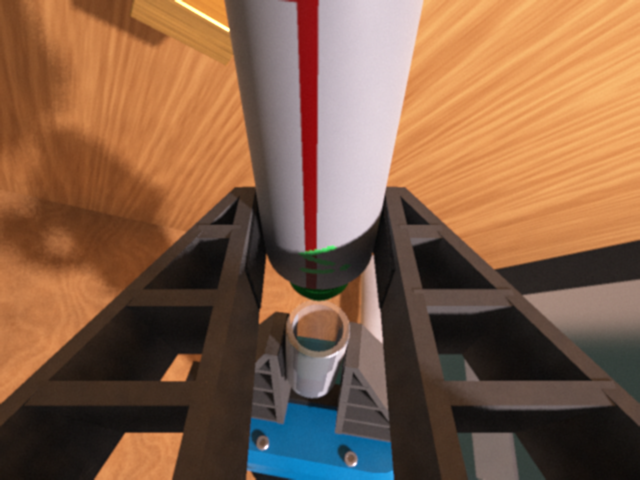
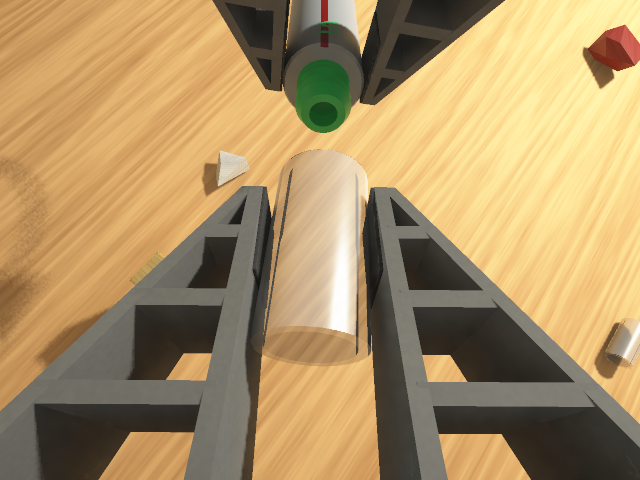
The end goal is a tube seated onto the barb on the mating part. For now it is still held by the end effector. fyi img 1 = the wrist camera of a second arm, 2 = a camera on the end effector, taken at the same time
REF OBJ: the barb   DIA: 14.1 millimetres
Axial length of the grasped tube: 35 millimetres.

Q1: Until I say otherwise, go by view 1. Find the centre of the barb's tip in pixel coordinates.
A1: [319, 280]

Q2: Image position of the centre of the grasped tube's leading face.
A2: [318, 326]

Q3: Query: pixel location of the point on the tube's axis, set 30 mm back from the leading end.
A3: [312, 366]

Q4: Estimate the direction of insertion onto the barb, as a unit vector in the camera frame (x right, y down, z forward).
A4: [0.01, -0.65, -0.76]

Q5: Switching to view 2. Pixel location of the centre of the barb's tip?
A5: [323, 114]

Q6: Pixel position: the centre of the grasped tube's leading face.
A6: [323, 182]

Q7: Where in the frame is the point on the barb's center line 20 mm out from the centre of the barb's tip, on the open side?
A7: [323, 171]

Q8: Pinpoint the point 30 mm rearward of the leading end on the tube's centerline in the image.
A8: [312, 319]

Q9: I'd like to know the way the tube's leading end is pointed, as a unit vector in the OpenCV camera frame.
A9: [0.06, -0.82, 0.57]

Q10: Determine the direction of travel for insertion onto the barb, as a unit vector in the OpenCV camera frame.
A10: [0.00, -0.82, 0.58]

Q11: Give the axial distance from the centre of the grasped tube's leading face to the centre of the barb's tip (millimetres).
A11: 23.2 mm

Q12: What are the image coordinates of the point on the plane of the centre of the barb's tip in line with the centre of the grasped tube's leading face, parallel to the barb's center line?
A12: [323, 114]

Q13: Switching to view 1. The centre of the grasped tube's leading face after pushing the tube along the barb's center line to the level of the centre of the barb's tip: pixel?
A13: [318, 280]

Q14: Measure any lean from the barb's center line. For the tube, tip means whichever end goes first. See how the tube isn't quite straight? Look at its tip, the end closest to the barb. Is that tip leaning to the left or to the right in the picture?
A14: Right

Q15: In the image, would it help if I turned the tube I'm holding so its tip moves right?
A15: No

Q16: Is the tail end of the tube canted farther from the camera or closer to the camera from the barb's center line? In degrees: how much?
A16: Farther, 1 degree
